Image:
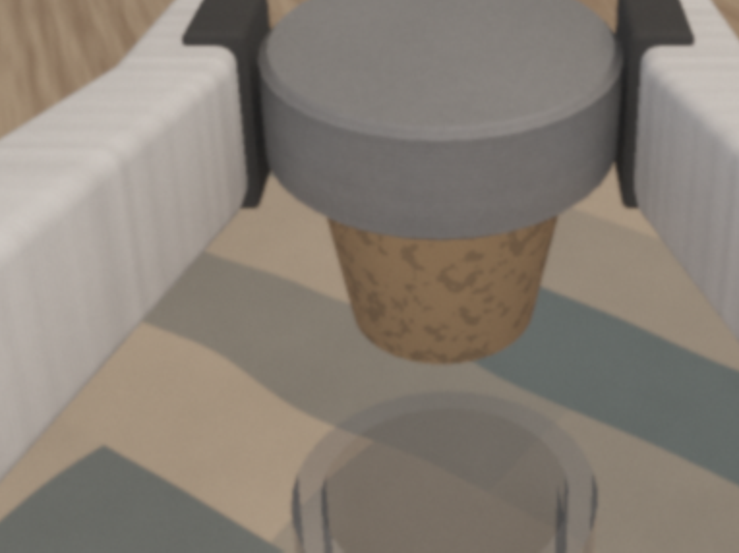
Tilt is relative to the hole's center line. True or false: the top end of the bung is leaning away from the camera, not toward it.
False
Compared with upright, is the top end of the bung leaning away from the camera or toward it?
toward
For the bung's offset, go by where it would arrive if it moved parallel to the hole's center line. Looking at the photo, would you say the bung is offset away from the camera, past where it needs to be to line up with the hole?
Yes
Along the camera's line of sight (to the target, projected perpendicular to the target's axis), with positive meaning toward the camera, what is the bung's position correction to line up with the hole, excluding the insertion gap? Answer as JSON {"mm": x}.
{"mm": 15.0}
